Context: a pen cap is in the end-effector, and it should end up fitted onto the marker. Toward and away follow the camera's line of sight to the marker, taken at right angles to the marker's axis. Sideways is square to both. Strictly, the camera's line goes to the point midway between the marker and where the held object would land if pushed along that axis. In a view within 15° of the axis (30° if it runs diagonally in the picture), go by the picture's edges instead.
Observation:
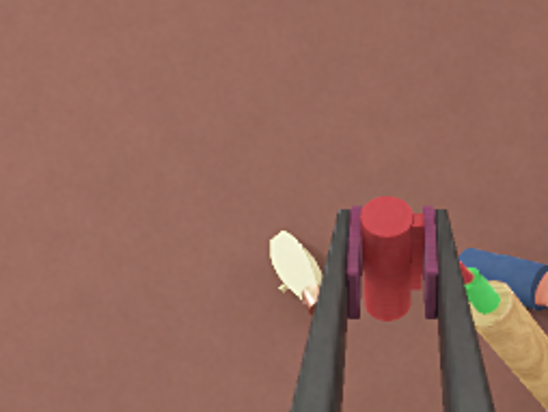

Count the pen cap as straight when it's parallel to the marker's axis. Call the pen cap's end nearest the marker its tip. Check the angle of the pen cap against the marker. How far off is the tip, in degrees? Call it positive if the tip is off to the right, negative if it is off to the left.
-24°
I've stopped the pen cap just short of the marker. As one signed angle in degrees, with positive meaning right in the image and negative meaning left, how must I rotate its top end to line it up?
-24°
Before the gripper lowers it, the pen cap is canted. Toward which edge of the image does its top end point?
Right
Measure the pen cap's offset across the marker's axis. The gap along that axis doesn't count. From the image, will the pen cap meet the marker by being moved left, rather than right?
No
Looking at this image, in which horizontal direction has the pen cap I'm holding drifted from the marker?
To the left.
